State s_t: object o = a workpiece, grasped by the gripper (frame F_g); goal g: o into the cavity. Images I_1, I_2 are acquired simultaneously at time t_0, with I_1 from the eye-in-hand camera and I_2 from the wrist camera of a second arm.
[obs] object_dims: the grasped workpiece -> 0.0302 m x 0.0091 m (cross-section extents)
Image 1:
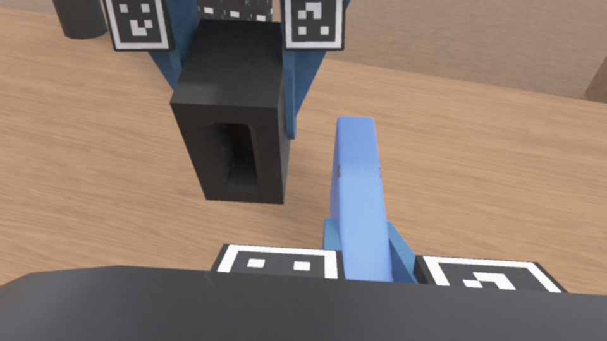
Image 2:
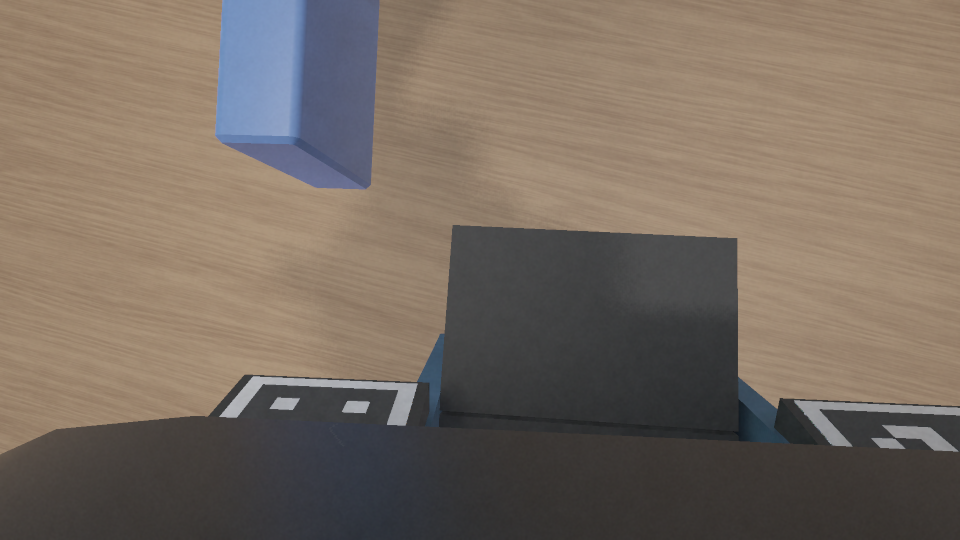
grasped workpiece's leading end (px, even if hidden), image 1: [349, 159]
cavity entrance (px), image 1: [235, 161]
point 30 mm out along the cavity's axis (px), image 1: [218, 248]
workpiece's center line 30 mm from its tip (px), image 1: [354, 254]
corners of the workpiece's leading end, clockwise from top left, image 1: [339, 116], [371, 117], [357, 194], [331, 193]
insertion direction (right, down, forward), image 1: [0.06, -0.81, 0.58]
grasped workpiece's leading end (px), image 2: [306, 170]
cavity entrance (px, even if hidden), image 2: [572, 271]
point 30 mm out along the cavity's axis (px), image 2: [580, 77]
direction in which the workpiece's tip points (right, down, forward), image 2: [-0.04, 1.00, -0.03]
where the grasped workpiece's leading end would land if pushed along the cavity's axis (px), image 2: [299, 236]
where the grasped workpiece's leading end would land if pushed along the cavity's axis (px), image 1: [349, 135]

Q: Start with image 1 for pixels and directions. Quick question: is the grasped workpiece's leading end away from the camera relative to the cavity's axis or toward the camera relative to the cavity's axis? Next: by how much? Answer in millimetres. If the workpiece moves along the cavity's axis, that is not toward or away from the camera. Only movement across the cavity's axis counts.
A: toward, 18.5 mm

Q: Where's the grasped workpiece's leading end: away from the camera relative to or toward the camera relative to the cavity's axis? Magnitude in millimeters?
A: toward, 18.5 mm

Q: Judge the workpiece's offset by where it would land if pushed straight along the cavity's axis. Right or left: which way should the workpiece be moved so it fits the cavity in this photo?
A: left

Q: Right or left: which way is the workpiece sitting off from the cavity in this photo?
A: right

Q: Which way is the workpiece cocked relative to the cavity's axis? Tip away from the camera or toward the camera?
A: away

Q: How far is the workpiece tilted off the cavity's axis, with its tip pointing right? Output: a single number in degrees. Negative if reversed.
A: 0.1

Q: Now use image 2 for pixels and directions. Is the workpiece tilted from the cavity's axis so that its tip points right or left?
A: right

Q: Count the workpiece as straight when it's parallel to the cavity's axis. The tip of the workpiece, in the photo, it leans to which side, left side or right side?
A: right
